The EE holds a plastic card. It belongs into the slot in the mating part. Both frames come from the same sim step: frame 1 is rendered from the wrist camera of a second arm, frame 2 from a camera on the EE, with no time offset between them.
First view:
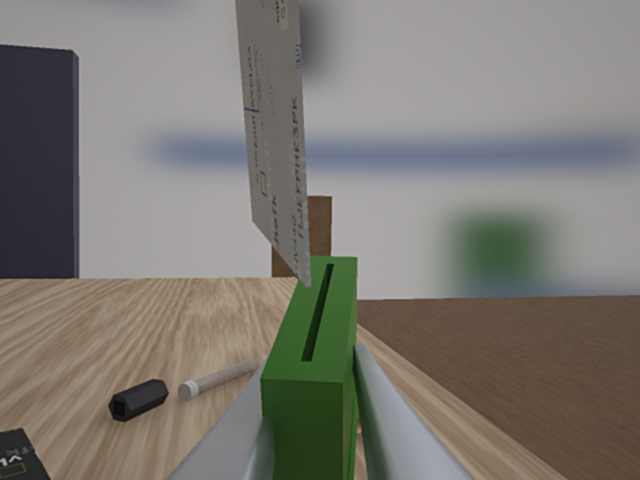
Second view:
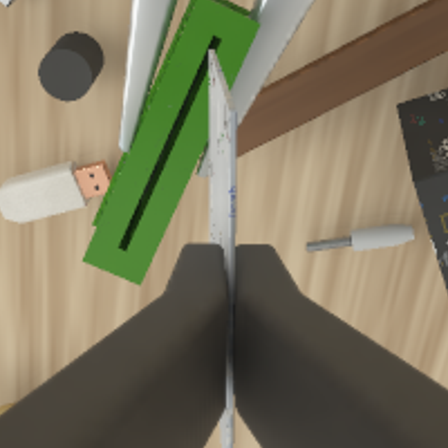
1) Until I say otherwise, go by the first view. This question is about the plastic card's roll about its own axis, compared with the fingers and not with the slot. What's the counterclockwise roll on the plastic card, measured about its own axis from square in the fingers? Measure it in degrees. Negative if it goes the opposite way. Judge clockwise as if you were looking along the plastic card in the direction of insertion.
1
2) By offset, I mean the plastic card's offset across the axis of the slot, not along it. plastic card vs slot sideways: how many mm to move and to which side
10.6 mm, right
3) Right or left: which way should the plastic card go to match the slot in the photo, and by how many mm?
Right, 10.6 mm
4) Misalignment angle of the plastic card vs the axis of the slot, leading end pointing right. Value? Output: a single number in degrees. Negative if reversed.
1
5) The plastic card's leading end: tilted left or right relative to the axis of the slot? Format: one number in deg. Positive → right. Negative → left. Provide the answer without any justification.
1
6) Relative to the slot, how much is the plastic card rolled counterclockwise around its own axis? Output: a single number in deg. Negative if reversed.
24
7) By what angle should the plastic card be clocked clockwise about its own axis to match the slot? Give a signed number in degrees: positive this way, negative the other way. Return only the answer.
24
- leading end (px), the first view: (275, 248)
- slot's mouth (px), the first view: (320, 302)
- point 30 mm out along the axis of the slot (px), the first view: (319, 182)
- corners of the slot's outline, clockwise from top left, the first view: (326, 263), (334, 264), (311, 361), (300, 360)
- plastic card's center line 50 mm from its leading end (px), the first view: (261, 23)
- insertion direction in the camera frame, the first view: [0.01, 0.95, 0.30]
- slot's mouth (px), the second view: (168, 146)
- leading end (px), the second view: (211, 174)
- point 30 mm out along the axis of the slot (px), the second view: (162, 172)
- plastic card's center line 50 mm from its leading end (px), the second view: (220, 240)
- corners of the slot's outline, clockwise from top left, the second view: (212, 35), (221, 39), (126, 250), (118, 247)
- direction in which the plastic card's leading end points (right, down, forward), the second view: [-0.02, -0.27, 0.96]
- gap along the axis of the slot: 14.2 mm
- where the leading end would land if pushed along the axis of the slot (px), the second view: (210, 161)
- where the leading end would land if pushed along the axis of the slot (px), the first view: (278, 302)
